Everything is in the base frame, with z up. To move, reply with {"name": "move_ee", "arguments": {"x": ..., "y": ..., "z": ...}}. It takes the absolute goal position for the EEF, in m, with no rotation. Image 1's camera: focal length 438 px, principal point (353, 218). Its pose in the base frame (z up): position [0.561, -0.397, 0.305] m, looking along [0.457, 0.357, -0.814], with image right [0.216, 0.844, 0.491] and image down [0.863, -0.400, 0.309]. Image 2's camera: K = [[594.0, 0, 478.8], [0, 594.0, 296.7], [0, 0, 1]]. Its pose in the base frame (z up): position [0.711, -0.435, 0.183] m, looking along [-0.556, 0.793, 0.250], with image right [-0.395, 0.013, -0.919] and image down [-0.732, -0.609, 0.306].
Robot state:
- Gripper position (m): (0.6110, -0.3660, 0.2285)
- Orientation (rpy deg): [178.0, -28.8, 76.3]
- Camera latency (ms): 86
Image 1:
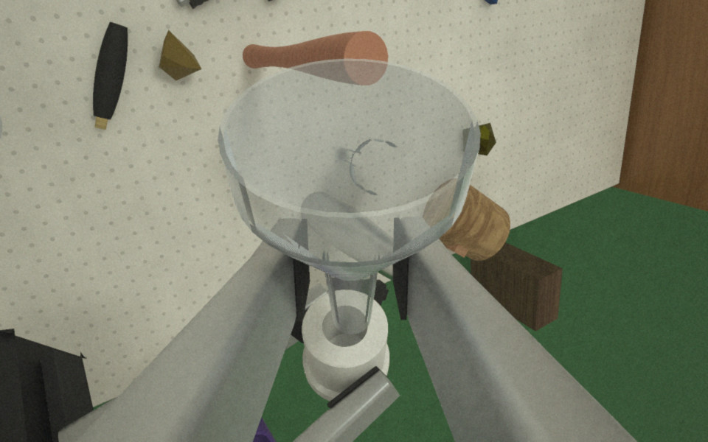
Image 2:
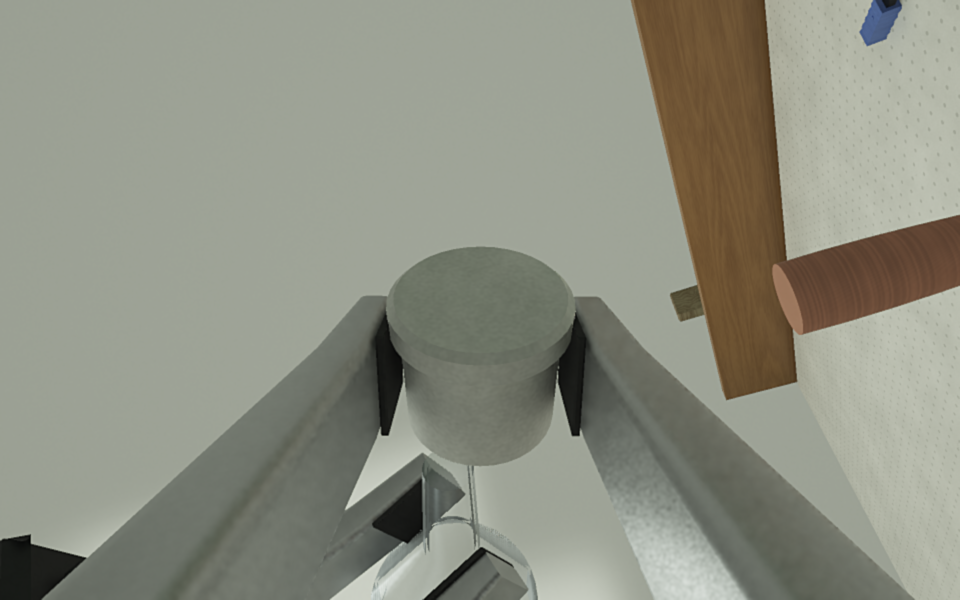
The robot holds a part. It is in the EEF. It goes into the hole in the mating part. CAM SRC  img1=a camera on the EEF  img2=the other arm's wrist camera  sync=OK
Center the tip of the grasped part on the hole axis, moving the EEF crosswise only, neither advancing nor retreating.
{"name": "move_ee", "arguments": {"x": 0.6087, "y": -0.3647, "z": 0.2232}}
